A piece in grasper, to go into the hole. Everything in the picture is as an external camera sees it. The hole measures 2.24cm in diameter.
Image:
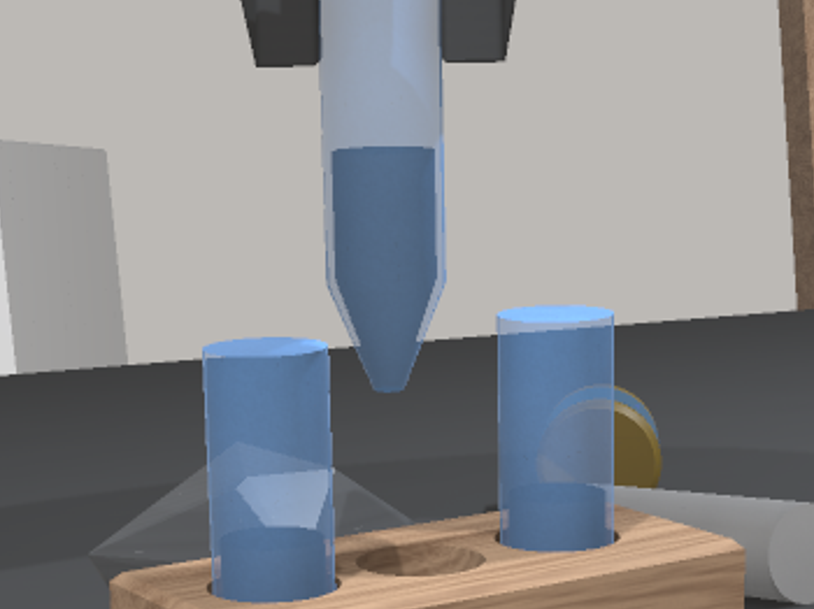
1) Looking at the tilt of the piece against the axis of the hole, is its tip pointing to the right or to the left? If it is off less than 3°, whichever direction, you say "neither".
neither
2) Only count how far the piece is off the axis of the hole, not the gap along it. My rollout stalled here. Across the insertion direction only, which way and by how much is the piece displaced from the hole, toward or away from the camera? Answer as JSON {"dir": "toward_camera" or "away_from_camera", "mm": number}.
{"dir": "away_from_camera", "mm": 7.5}
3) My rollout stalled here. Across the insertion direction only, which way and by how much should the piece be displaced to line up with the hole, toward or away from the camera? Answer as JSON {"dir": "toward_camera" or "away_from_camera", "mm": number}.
{"dir": "toward_camera", "mm": 7.5}
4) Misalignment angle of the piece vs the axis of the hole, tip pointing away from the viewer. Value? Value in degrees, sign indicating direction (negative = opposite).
0.0
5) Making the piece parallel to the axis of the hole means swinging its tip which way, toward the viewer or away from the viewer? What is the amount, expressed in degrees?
0.0°
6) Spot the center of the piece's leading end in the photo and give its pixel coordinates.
(388, 389)
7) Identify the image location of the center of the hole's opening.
(420, 560)
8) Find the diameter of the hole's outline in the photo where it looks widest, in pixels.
130
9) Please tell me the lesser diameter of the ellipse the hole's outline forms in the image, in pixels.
31
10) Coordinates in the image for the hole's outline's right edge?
(485, 558)
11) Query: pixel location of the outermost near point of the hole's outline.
(421, 576)
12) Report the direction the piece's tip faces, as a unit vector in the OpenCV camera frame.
[0.02, 0.97, 0.25]
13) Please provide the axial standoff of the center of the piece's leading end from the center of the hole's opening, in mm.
28.4
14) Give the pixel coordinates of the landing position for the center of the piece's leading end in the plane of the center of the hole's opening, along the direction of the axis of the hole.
(392, 550)
